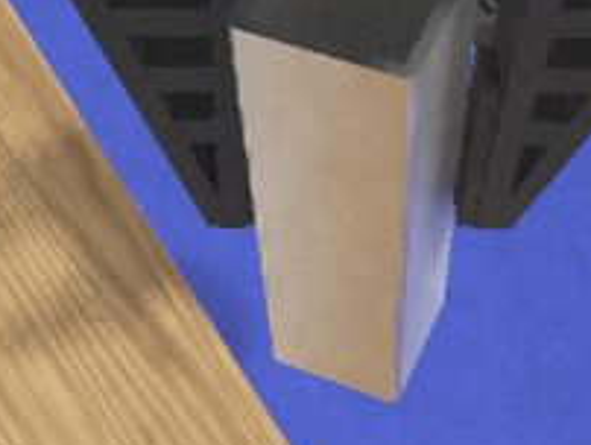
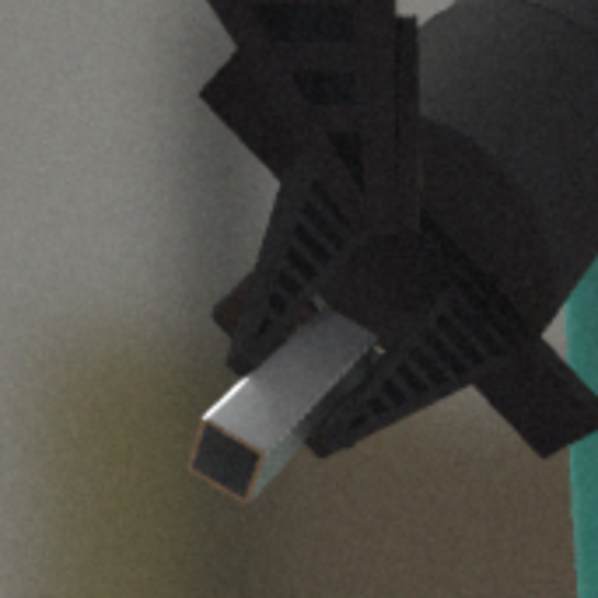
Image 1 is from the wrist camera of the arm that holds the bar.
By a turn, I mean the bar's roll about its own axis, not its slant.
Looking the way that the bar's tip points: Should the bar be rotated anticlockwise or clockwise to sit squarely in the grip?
Anticlockwise
